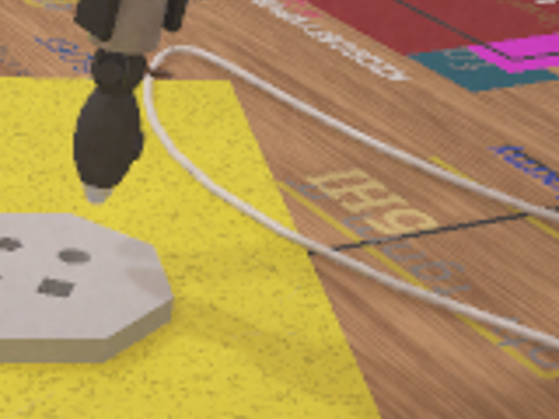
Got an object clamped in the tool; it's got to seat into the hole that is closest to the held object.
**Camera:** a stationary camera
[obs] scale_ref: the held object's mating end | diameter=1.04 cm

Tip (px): [95, 201]
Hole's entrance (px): [74, 256]
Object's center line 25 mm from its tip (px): [107, 130]
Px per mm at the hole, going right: 3.0
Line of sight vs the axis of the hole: 63°
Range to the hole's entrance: 56.0 cm
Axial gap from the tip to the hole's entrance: 20.1 mm
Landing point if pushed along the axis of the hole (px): [90, 254]
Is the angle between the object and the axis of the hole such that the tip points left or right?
Left
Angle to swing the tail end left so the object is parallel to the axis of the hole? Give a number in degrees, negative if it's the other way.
3
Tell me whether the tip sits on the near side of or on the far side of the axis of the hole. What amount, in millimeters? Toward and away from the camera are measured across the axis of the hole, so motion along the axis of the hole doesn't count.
Hard to tell from this view: somewhere between 5.0 mm to the near side and 7.0 mm to the far side. A closer look or another angle would help.
